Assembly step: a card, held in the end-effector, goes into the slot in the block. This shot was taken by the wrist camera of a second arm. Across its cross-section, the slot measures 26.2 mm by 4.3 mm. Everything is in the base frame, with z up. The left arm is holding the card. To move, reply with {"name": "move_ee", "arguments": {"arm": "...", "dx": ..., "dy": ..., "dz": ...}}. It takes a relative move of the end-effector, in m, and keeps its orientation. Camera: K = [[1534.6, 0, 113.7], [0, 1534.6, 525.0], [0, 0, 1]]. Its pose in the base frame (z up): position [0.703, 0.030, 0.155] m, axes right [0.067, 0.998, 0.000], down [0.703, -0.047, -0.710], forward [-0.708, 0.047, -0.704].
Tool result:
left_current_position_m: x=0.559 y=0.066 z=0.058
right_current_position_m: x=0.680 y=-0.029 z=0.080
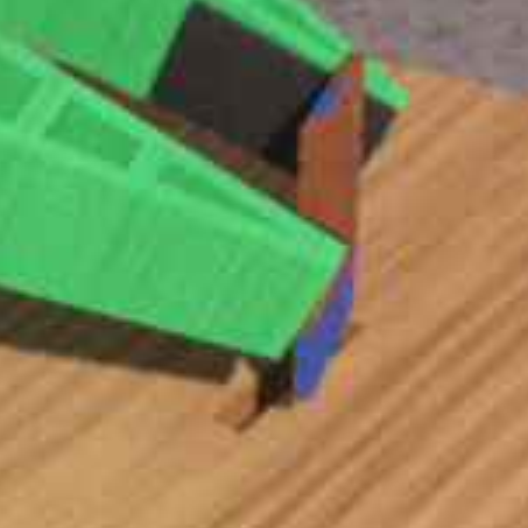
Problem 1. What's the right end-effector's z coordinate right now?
0.080
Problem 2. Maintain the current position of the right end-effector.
{"name": "move_ee", "arguments": {"arm": "right", "dx": 0.000, "dy": 0.000, "dz": 0.000}}
